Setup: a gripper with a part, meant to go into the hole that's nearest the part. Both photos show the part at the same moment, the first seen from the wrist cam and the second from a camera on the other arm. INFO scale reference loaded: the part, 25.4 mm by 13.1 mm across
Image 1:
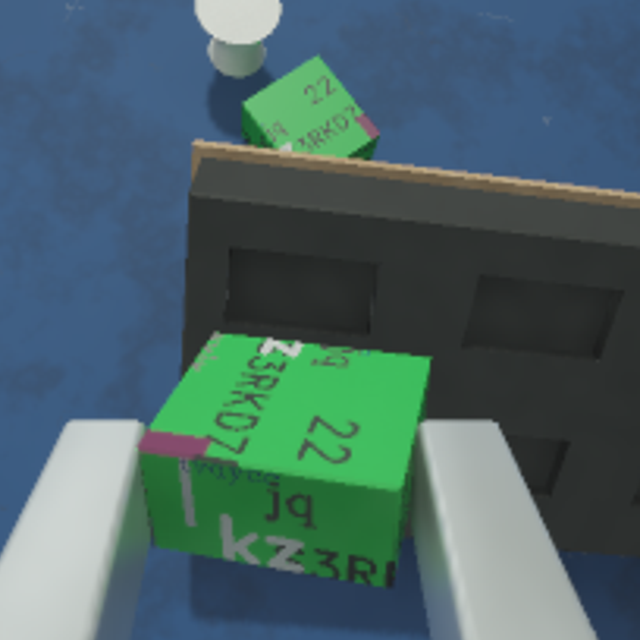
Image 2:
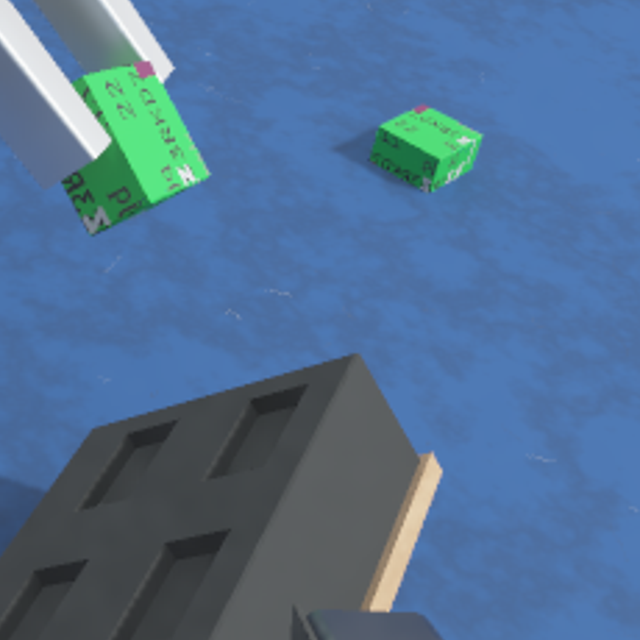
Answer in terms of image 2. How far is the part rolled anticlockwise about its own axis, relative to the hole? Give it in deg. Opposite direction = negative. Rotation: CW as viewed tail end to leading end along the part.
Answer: +7
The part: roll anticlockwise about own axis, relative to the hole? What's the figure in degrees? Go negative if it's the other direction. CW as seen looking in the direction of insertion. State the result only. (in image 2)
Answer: +7
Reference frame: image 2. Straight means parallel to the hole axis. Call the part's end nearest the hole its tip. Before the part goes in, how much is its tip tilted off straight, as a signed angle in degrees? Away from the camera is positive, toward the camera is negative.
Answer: -15°
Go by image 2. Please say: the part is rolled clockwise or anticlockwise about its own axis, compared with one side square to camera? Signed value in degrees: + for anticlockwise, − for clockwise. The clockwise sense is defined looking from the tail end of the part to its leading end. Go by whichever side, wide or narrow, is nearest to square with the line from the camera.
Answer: -27
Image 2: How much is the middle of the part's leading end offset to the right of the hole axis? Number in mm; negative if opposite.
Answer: +4.9
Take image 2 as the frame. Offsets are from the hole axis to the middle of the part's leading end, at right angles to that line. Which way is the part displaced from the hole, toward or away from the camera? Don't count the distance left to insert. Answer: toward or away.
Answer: toward
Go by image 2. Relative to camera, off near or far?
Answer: Near
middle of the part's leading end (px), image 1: (319, 391)
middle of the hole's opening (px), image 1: (301, 294)
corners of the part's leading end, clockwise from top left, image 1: (215, 331), (431, 356), (420, 450), (222, 422)
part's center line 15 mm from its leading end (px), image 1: (288, 467)
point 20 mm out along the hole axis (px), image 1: (304, 341)
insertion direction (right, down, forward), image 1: [-0.01, -0.54, 0.84]
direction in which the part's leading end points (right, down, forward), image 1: [0.25, -0.59, 0.77]
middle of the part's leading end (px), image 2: (152, 205)
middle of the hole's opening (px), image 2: (256, 431)
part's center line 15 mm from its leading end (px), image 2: (111, 129)
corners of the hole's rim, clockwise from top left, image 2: (249, 399), (309, 382), (264, 466), (200, 481)
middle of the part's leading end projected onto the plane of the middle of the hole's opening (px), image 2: (283, 424)
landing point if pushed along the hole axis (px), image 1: (307, 259)
